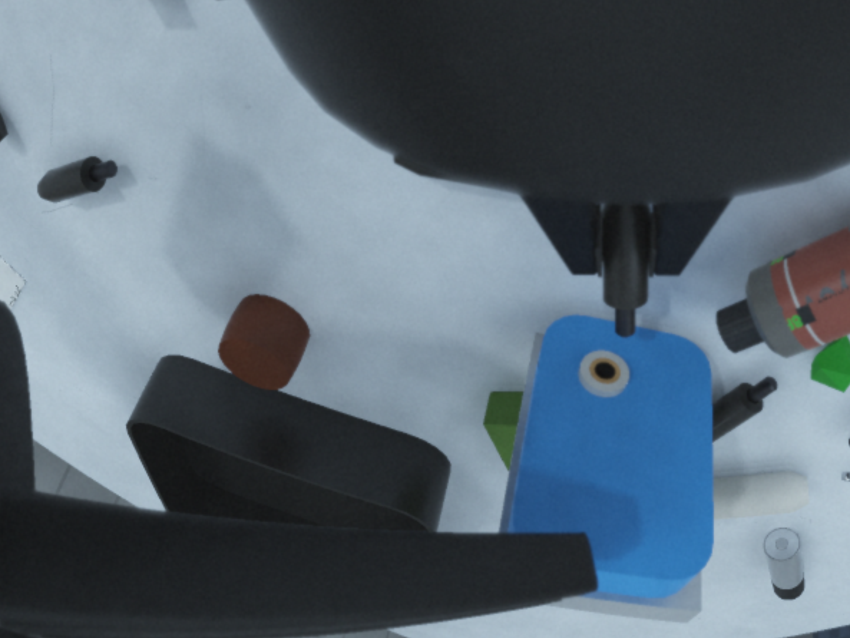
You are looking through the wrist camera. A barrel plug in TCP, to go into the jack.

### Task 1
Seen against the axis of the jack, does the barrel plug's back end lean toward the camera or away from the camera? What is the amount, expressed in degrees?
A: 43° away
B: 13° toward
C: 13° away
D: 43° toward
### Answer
C
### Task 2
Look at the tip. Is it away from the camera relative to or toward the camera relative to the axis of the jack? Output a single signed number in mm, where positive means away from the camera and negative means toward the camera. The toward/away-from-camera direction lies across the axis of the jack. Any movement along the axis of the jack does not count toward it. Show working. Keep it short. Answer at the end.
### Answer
Tip at (625, 333), jack at (605, 370)
Gap along the axis ≈ 15.1 mm
Pushed straight in, it lands at (612, 366)
Its miss has a component of 6.2 px away from the camera
Scale that way ≈ 2.79 px/mm
Offset = 6.2 / 2.79 = 2.2 mm
Final answer: 2.2
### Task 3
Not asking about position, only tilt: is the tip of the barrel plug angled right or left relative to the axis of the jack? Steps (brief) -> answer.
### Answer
Tip at (625, 333)
30 mm back along its center line: (626, 230)
If it were straight, that would be at (656, 253)
The difference has a component of 36.6 px left
At about 4.21 px/mm, that's 36.6 / 4.21 = 8.7 mm
Its back end leans asin(8.7 / 30) = 17° that way, so its tip points right
Final answer: Right
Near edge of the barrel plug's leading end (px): (623, 337)
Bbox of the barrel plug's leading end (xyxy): [617, 329, 632, 337]
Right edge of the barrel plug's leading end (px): (632, 334)
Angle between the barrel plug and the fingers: 40°
